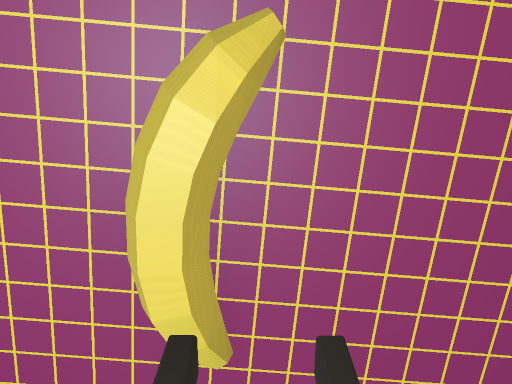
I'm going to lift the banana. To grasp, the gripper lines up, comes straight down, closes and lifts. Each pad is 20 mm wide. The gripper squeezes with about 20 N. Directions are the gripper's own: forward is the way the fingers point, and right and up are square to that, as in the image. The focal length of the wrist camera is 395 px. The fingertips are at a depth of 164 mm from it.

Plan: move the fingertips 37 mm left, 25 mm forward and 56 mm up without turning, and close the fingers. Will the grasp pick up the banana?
Yes.

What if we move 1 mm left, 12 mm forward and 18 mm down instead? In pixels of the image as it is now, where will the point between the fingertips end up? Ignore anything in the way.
[254, 369]

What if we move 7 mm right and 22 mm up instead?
[273, 305]
